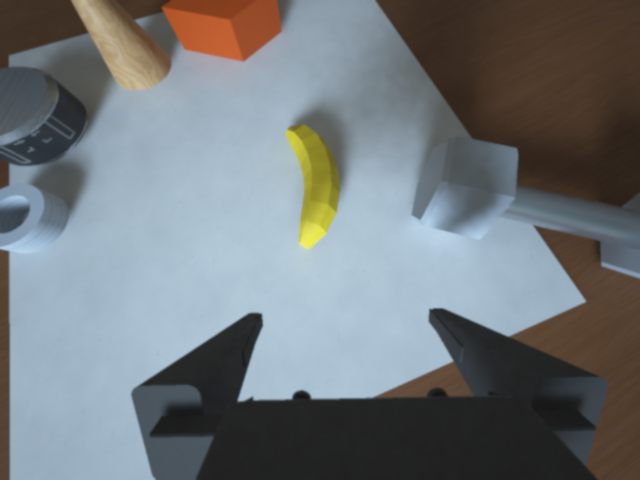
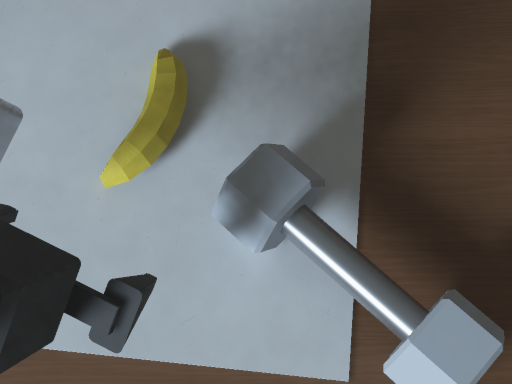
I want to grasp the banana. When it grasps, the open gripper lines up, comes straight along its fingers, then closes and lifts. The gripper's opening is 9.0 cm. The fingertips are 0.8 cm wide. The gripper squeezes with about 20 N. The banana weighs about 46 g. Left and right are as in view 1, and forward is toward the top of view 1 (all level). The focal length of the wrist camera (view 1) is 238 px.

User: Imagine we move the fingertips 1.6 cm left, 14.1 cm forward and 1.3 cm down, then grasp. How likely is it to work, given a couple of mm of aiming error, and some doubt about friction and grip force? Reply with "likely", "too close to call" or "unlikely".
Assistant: unlikely
